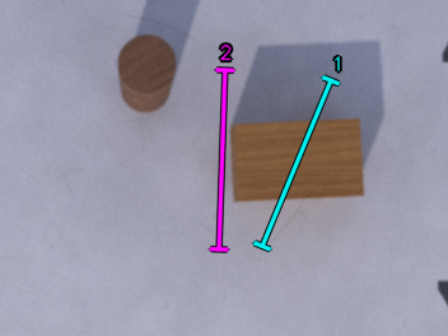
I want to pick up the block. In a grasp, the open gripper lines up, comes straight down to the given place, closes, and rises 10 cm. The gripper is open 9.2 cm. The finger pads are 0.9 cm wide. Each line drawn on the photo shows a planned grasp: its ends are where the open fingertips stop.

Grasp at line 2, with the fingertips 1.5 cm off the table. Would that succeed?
No
